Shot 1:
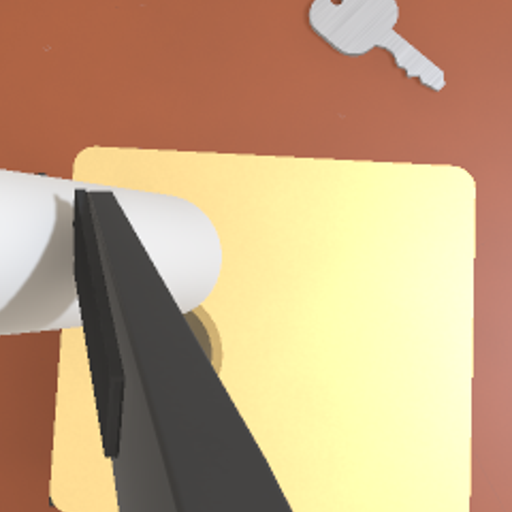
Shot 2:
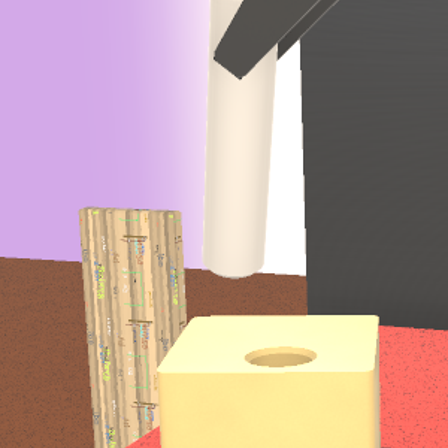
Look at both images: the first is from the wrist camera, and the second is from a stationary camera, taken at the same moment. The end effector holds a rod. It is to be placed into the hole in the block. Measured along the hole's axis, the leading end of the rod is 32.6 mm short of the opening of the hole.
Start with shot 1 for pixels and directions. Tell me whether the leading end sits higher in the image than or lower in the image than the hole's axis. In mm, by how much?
higher, 15 mm
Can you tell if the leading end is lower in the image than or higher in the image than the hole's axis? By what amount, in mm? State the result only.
higher, 15 mm
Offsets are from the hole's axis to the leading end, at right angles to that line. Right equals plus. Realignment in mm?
-2 mm
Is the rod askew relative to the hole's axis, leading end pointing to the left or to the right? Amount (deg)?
right, 19.9°
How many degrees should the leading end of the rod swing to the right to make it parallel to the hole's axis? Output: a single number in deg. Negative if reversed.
-19.9
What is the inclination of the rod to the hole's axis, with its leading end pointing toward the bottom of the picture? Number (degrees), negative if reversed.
-5.3
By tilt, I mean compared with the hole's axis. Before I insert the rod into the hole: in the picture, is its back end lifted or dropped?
Dropped
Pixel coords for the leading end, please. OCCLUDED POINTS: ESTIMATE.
(164, 255)
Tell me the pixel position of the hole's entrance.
(155, 351)
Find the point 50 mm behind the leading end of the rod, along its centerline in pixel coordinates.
(44, 253)
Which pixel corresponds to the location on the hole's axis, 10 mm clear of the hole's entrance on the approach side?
(155, 349)
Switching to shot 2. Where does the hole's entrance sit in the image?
(280, 356)
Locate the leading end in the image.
(233, 264)
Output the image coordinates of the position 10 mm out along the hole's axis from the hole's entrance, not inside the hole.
(279, 328)
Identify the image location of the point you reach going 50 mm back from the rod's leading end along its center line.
(239, 132)
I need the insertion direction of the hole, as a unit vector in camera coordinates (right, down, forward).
[0.02, 0.98, 0.22]
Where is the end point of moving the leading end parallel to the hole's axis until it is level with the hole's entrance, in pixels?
(237, 356)
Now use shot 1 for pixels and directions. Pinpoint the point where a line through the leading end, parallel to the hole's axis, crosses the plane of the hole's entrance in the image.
(162, 274)
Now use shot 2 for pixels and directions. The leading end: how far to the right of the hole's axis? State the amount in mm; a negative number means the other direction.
-15
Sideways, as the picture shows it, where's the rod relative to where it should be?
Too far left
